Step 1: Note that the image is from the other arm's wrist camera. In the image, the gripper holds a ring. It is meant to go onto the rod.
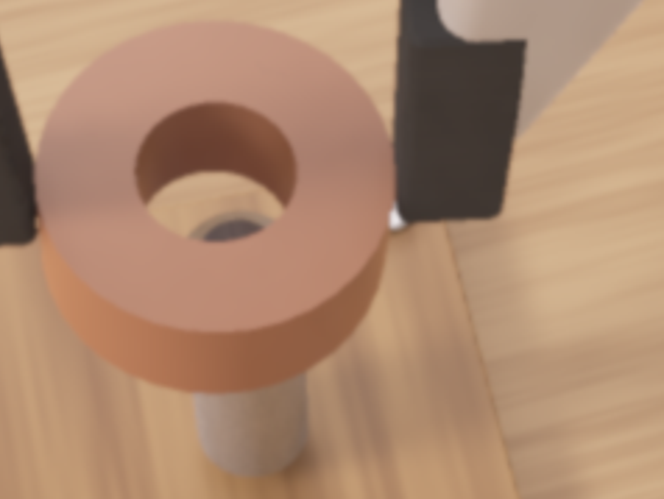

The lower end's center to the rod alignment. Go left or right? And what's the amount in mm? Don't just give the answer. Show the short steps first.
Lower end at (214, 239), rod at (238, 254)
Gap along the axis ≈ 2.2 mm
Pushed straight on, it lands at (215, 251)
Its miss has a component of 22.0 px left
Scale that way ≈ 11.48 px/mm
Offset = 22.0 / 11.48 = 1.9 mm
So: 1.9 mm right
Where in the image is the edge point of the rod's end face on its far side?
(234, 219)
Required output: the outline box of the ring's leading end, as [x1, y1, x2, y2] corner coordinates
[41, 93, 385, 395]
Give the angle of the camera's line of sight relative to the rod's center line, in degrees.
29
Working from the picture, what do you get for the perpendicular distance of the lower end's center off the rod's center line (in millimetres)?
2.0
